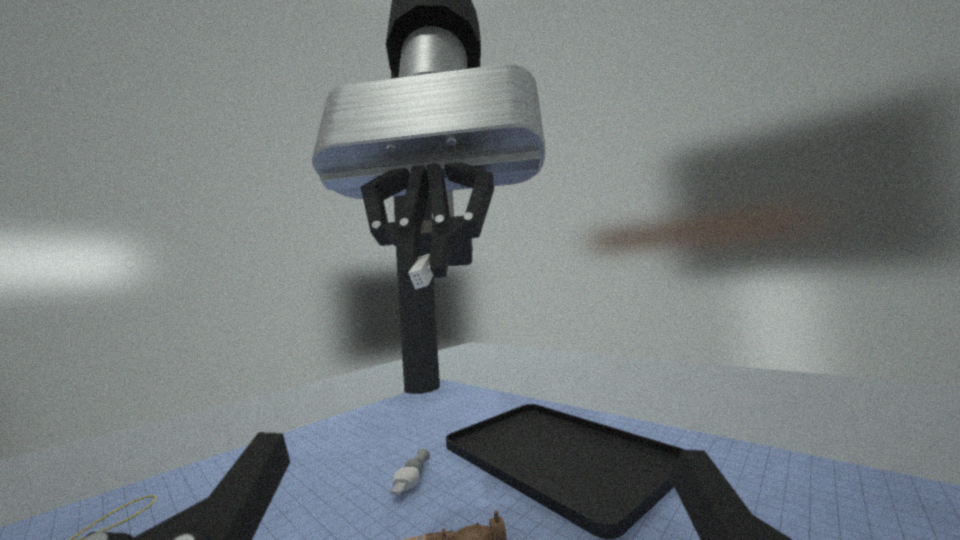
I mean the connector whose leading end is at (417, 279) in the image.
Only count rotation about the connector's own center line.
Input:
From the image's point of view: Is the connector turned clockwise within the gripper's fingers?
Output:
No
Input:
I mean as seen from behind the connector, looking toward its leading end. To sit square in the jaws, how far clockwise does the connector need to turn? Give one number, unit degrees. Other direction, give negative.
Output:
-12
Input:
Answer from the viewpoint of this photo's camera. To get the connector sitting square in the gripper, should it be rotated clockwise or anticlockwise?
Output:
Clockwise
